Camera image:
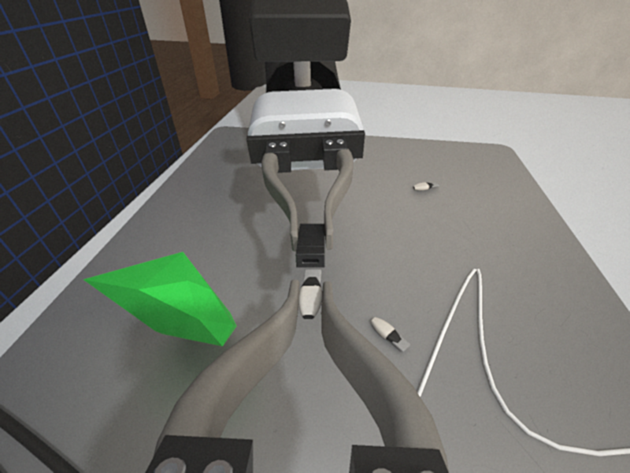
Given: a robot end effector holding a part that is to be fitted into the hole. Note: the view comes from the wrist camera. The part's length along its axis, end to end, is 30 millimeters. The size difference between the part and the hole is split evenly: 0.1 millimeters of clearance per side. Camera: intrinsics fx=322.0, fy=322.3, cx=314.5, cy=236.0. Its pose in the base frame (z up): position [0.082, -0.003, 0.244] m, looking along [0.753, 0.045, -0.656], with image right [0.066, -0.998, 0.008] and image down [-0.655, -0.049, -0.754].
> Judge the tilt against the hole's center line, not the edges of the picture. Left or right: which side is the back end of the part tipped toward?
Left
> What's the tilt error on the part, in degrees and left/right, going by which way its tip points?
2° right
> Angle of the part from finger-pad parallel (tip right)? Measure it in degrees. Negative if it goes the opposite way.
2
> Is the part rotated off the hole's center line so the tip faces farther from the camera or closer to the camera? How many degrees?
closer, 3 degrees
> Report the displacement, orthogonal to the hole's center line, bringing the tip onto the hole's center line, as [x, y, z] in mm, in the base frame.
[0.0, 1.6, 0.4]
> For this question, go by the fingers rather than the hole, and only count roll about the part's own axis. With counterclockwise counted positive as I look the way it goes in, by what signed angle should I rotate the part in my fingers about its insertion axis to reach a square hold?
-7°
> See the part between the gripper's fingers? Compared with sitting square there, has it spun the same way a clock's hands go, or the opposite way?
It has spun the opposite way to a clock's hands, by 7°.
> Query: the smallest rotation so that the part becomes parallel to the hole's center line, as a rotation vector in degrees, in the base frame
[0, 3, 2]
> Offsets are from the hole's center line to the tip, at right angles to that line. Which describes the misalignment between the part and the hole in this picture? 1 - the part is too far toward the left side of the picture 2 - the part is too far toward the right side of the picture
2
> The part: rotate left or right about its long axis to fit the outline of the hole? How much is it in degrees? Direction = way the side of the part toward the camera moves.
right, 3 degrees
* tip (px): (313, 270)
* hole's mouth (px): (310, 261)
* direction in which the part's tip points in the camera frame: [0.06, -0.54, 0.84]
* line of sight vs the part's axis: 39 degrees
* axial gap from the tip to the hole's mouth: 7.8 mm
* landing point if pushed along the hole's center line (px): (313, 261)
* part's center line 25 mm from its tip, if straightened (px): (311, 306)
